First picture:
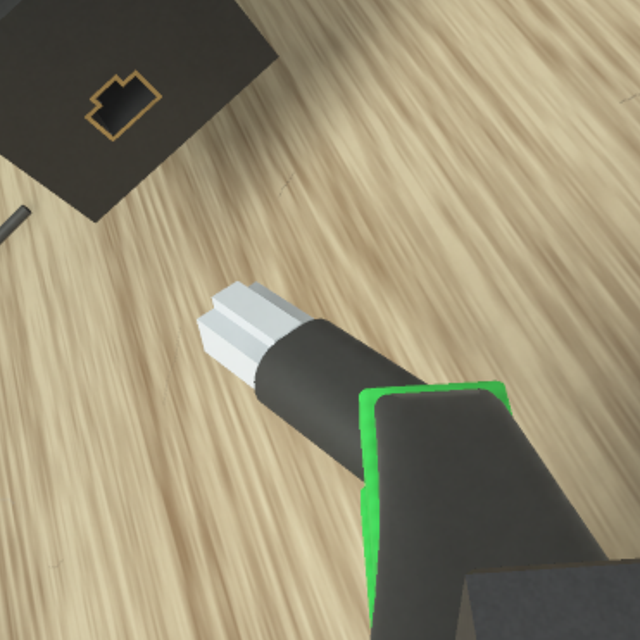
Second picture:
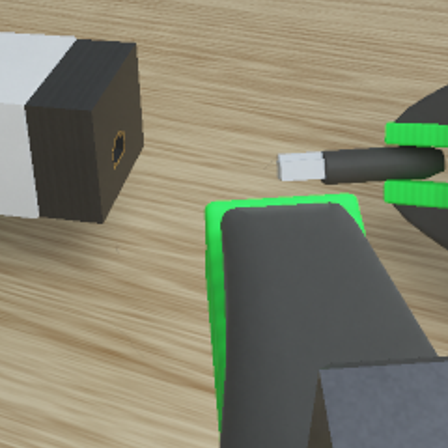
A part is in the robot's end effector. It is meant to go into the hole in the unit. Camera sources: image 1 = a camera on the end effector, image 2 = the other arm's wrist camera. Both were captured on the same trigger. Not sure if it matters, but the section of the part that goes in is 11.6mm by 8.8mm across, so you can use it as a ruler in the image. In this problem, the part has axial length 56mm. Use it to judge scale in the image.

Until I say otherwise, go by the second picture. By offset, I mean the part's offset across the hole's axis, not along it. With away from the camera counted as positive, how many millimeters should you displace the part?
5 mm
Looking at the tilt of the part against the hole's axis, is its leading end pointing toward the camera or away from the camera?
Toward
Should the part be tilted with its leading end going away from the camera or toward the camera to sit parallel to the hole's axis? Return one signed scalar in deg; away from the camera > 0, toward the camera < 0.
14
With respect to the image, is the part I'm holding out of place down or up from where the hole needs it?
down
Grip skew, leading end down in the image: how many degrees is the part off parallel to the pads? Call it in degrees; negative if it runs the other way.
6
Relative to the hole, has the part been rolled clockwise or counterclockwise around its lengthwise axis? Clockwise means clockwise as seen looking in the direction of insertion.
Clockwise
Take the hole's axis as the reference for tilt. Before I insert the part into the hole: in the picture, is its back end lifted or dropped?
Lifted
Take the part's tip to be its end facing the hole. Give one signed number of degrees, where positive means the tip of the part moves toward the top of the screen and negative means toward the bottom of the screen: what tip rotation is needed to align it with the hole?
9
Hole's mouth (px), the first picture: (124, 106)
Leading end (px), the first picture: (229, 315)
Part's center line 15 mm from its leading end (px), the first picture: (293, 360)
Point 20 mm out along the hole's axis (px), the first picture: (161, 160)
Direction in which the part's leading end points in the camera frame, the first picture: [-0.69, -0.40, 0.60]
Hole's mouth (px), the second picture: (118, 149)
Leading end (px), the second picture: (278, 170)
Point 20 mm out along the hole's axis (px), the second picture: (171, 154)
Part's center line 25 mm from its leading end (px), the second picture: (350, 166)
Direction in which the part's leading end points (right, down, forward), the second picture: [-1.00, 0.06, -0.02]
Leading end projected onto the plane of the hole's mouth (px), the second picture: (114, 155)
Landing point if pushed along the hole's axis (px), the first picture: (103, 121)
